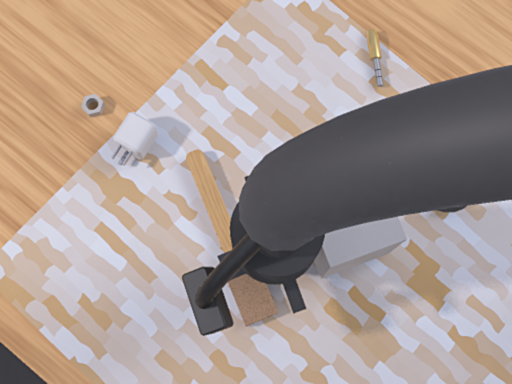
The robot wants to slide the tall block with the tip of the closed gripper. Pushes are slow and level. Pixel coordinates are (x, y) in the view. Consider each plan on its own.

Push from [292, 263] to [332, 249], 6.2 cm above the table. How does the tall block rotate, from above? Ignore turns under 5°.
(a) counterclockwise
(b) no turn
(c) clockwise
b

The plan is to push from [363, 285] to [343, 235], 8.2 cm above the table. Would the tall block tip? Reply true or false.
true

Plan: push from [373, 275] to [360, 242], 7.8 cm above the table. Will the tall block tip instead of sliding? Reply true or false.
true

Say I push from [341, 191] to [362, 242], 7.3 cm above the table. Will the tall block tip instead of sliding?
Yes

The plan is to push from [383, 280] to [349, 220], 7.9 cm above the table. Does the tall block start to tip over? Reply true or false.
true
